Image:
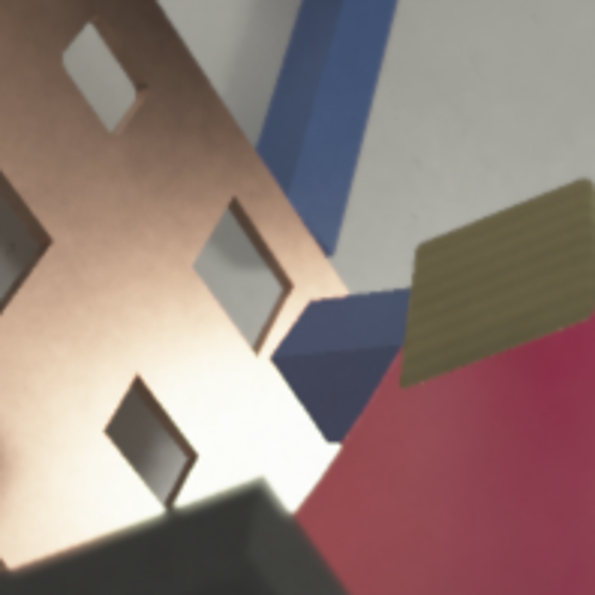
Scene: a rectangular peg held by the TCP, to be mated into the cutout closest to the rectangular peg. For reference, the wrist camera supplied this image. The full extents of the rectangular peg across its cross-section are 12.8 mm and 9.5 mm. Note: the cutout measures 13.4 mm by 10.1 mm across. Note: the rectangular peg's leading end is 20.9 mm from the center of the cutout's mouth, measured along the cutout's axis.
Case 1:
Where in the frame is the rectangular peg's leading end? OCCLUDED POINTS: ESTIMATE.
(315, 372)

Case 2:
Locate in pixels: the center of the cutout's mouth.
(153, 443)

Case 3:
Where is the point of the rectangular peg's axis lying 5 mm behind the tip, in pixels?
(350, 369)

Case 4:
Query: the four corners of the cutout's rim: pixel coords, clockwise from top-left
(137, 371), (201, 455), (169, 517), (101, 431)

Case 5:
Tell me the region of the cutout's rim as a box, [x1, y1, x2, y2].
[101, 371, 201, 517]

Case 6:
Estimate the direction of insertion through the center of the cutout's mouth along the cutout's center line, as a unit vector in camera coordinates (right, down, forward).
[-0.88, 0.24, 0.41]

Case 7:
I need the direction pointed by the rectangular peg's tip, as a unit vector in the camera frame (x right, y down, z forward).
[-0.83, 0.10, 0.55]

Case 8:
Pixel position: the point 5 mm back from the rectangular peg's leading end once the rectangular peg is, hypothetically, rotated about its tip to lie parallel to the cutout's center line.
(353, 362)

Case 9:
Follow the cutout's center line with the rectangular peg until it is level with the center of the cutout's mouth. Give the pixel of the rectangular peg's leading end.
(164, 412)

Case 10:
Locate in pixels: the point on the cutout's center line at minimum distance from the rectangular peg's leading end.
(306, 404)

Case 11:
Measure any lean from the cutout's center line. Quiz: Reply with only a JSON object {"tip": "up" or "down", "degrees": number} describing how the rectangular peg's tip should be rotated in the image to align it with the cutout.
{"tip": "down", "degrees": 8}

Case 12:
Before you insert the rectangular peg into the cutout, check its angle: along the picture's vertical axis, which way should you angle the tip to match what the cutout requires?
Down

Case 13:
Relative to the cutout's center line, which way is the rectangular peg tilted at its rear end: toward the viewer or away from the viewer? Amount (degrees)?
9° toward

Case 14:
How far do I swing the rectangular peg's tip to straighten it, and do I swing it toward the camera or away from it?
9°, toward the camera

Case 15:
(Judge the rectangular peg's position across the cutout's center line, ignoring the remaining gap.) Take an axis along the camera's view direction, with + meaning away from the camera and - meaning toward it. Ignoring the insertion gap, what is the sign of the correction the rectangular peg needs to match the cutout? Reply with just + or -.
-

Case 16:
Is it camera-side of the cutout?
No.

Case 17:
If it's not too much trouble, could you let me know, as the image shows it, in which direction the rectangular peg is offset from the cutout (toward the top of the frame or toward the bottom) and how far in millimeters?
Toward the top of the frame, 3.1 mm

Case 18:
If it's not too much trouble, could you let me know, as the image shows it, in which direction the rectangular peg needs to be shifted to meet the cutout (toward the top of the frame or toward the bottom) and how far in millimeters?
Toward the bottom of the frame, 3.1 mm
